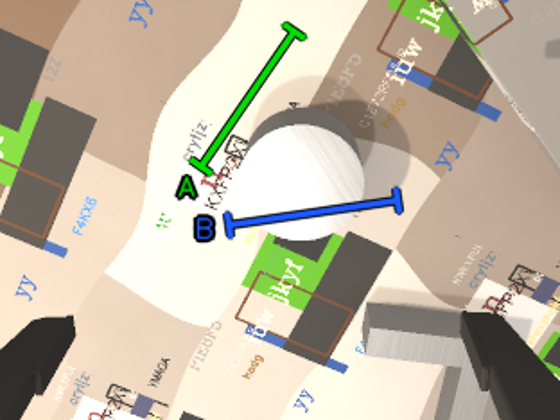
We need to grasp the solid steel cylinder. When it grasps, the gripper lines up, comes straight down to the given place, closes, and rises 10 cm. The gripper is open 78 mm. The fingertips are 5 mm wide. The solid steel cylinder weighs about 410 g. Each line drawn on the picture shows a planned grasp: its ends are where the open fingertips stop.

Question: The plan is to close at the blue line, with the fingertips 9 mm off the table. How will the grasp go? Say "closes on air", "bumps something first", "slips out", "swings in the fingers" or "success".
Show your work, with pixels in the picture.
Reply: Open fingertips: [228, 225] and [397, 200]
Way in: clear.
The fingers overlap it by 15 mm from their tips.
They meet a corner or a slope.
That's too steep for friction to hold.
Answer: slips out
